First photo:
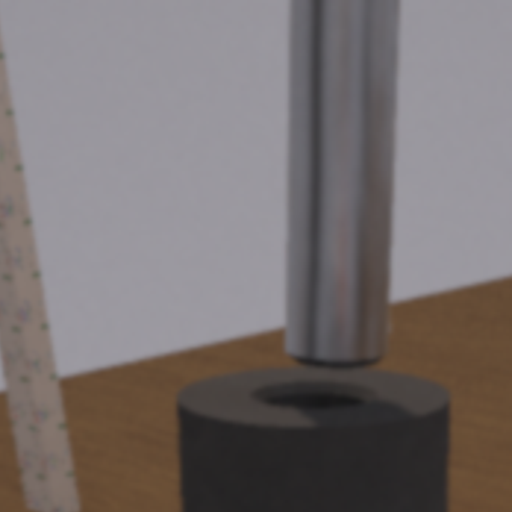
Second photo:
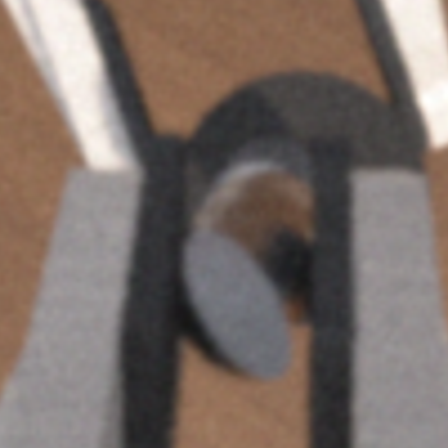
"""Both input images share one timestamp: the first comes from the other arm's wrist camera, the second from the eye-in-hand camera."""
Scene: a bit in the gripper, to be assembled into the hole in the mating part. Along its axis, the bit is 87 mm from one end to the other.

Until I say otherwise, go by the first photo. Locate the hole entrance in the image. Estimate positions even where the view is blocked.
(313, 394)

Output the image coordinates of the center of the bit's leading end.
(336, 360)

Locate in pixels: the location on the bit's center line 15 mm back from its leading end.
(341, 149)

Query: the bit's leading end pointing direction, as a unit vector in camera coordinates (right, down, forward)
[-0.02, 0.93, 0.36]

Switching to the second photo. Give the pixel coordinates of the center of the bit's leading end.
(273, 186)

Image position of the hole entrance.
(301, 199)

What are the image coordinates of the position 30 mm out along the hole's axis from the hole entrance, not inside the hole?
(306, 219)

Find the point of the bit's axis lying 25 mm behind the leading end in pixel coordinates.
(266, 208)

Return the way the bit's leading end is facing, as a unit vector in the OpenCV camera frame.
[0.05, -0.11, 0.99]

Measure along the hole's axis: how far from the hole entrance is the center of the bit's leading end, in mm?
2.9 mm

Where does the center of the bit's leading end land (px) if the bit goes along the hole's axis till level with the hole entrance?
(273, 184)

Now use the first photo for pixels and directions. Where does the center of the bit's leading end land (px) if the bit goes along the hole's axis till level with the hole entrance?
(336, 399)

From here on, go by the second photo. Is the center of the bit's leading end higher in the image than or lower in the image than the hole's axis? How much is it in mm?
Higher, 1.2 mm

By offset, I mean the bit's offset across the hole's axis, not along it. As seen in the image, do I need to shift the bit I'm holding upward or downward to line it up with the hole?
downward

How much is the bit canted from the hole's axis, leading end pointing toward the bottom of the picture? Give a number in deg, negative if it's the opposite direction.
-1

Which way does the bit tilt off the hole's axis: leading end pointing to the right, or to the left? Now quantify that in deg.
Right, 1°

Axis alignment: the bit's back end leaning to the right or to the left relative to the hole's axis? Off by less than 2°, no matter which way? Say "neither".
neither

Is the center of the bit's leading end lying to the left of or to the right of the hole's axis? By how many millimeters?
Left, 2.2 mm
